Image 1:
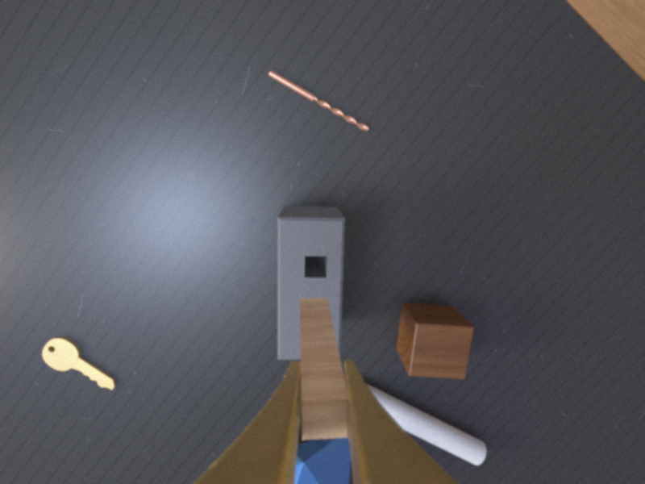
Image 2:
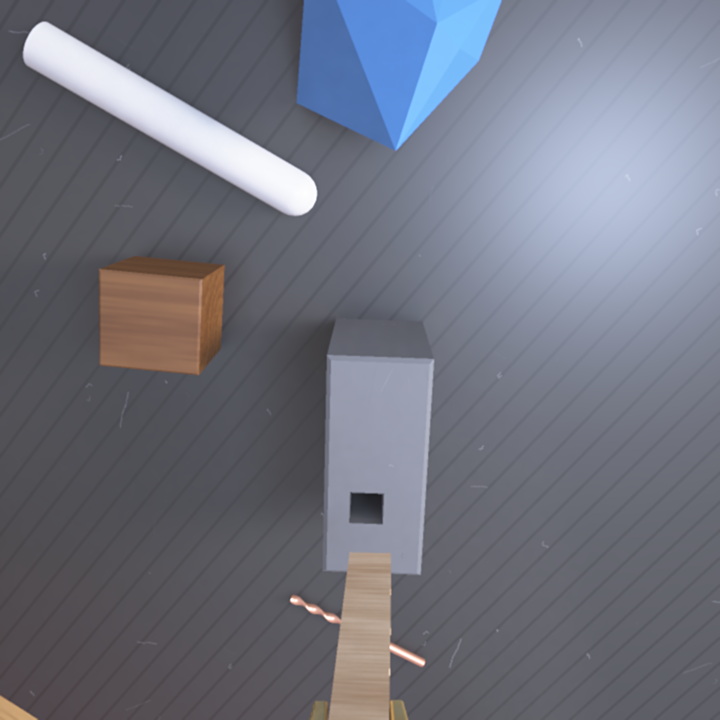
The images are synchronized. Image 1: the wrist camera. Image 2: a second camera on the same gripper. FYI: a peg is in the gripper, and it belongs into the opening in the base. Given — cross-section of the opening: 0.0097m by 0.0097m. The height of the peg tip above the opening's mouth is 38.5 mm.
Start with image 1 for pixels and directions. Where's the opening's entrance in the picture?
(315, 267)

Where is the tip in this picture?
(313, 310)

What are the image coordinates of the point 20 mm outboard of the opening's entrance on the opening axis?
(316, 280)

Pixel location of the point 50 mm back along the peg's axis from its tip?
(323, 399)

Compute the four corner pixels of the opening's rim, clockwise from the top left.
(304, 255), (327, 256), (326, 277), (304, 277)

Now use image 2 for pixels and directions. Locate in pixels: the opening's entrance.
(366, 508)

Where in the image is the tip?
(370, 570)

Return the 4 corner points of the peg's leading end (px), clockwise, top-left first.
(349, 551), (391, 552), (390, 589), (349, 588)

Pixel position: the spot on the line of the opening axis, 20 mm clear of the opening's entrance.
(365, 546)

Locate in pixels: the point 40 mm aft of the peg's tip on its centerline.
(361, 702)

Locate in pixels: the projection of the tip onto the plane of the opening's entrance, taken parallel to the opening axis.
(371, 491)

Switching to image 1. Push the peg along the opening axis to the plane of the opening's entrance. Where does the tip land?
(312, 278)

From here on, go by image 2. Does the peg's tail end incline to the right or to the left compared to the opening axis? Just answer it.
left

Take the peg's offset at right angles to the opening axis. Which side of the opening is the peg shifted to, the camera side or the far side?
The camera side, 5.2 mm.

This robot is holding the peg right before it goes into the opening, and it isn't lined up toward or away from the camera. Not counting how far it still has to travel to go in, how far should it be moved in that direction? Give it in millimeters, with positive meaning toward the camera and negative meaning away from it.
-5.2 mm

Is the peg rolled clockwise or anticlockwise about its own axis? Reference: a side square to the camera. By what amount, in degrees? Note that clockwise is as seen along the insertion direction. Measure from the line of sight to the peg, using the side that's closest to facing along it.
anticlockwise, 3.2°

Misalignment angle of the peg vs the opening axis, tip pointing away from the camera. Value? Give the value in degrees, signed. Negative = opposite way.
1.3

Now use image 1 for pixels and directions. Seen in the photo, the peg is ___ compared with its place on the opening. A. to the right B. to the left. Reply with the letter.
B

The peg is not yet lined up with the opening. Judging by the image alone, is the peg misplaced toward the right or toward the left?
Toward the left
